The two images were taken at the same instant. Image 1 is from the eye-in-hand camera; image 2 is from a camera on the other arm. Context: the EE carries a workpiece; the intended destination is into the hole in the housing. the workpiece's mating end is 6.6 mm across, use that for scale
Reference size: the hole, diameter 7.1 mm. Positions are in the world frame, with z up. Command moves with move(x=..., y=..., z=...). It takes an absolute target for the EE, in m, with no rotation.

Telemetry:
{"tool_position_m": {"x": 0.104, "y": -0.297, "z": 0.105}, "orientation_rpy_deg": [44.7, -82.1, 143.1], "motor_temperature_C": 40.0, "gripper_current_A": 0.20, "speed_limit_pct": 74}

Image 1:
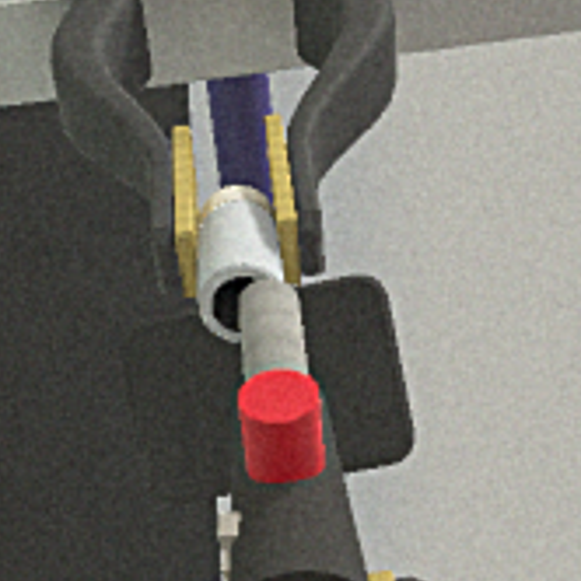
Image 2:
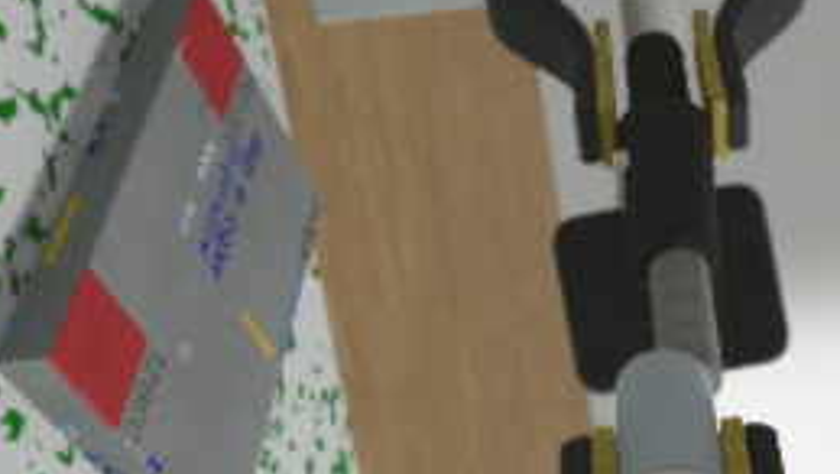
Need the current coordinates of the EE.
{"x": 0.104, "y": -0.297, "z": 0.105}
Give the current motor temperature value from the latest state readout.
40.0 C
